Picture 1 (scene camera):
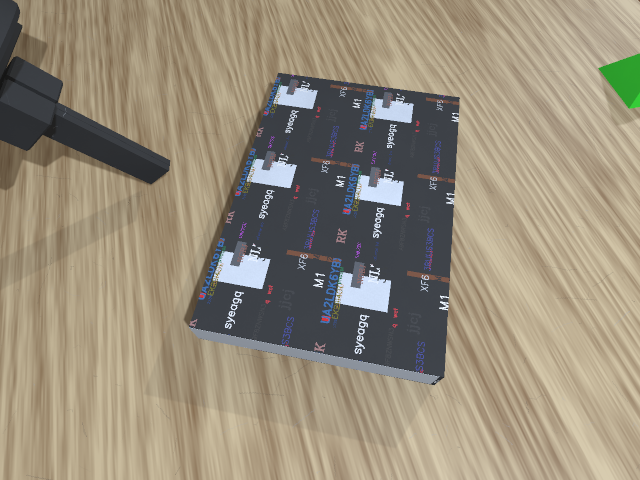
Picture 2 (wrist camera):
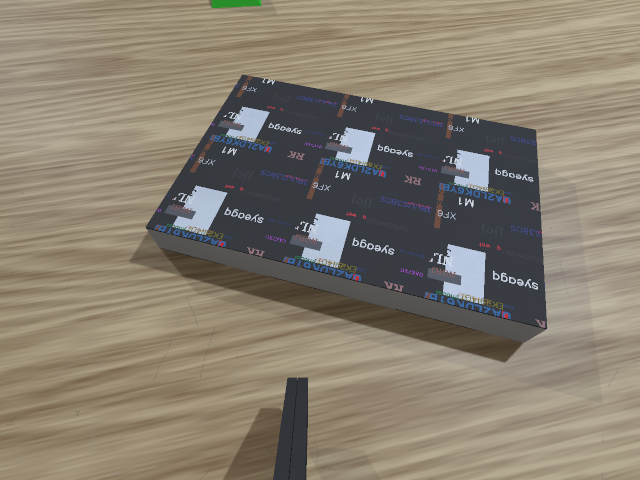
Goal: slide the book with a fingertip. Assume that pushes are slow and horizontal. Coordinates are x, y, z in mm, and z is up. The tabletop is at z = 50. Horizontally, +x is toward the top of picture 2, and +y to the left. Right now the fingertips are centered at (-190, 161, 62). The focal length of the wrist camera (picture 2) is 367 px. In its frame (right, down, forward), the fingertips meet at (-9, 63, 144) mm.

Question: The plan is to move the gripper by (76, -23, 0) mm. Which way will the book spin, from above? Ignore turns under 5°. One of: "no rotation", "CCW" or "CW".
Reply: no rotation

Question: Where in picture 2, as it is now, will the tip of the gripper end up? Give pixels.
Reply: (348, 237)

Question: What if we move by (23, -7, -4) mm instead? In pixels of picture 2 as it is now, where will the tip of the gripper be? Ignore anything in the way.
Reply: (314, 345)
